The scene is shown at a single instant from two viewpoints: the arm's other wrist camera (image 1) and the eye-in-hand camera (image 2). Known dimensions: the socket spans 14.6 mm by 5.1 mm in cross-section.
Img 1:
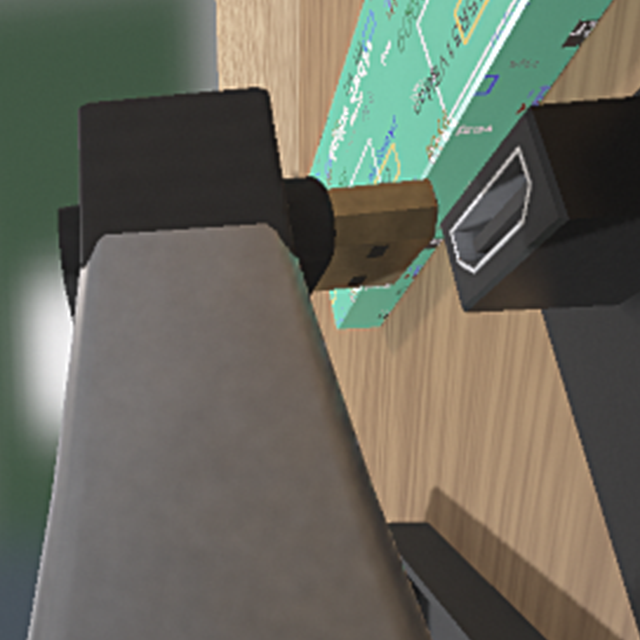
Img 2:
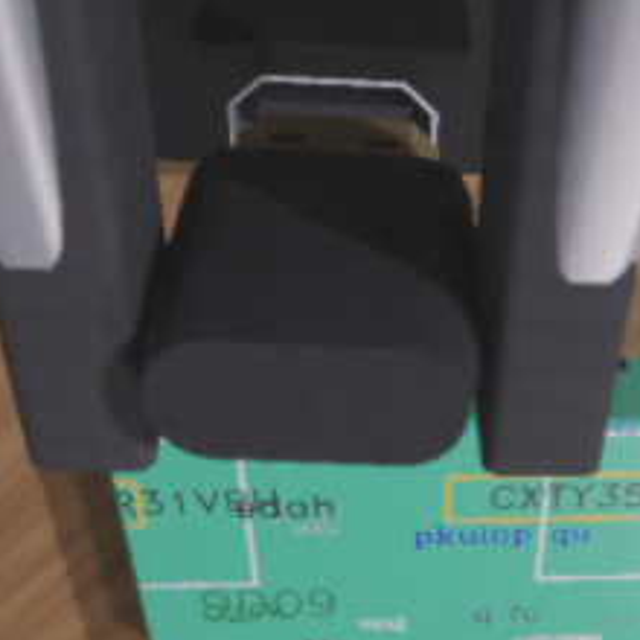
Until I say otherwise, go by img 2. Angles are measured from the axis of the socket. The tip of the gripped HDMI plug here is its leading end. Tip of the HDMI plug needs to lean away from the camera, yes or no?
No
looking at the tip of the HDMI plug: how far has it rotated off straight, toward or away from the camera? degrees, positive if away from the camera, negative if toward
+3.0°
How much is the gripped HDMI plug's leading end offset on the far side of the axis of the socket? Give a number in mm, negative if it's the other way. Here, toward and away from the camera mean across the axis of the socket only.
-1
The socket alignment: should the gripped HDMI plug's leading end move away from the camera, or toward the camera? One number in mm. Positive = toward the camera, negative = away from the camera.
-1
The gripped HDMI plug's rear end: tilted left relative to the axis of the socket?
yes
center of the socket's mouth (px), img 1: [489, 220]
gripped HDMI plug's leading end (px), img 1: [408, 240]
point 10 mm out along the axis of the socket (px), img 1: [372, 228]
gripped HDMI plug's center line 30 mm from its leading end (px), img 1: [80, 271]
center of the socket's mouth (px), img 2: [333, 118]
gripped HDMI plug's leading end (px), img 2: [338, 148]
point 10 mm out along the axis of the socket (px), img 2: [331, 186]
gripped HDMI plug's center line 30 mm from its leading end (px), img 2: [308, 392]
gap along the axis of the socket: 7 mm
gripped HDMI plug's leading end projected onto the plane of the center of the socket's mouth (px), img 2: [339, 102]
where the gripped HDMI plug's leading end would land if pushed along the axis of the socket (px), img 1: [490, 234]
